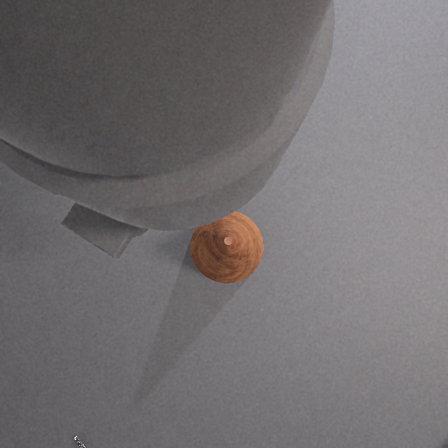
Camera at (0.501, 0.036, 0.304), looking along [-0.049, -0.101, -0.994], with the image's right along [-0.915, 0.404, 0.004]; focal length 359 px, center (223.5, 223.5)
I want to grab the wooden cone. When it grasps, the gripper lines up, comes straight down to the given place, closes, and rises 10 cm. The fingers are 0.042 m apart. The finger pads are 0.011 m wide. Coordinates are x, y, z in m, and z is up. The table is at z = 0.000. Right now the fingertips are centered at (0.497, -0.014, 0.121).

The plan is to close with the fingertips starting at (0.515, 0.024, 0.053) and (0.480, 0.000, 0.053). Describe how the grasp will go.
It slips out as the fingers close.
